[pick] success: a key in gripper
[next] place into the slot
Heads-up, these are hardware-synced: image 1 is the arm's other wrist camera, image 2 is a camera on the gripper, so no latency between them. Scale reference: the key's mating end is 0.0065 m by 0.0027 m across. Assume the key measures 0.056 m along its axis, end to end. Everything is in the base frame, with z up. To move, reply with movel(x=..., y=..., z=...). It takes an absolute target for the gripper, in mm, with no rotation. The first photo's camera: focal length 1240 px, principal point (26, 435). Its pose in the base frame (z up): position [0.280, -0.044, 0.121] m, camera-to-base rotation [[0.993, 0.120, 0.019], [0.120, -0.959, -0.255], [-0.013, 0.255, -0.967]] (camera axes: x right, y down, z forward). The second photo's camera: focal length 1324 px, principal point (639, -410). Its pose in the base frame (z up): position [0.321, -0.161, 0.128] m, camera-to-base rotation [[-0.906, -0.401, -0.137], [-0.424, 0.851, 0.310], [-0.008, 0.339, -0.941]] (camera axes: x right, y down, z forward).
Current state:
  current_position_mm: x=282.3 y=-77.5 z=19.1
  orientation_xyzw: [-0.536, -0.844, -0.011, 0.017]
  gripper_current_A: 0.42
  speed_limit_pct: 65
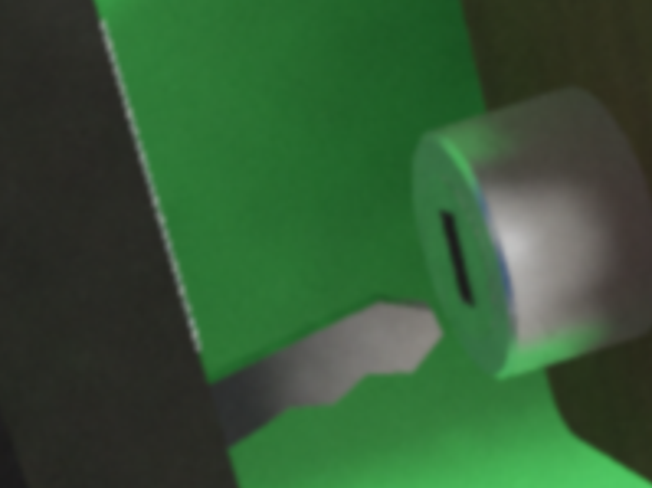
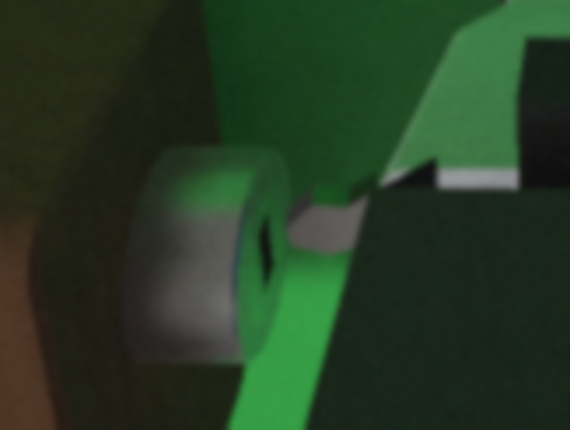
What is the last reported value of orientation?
[-0.536, -0.844, -0.011, 0.017]
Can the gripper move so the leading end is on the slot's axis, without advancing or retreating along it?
movel(x=280.8, y=-74.2, z=18.7)
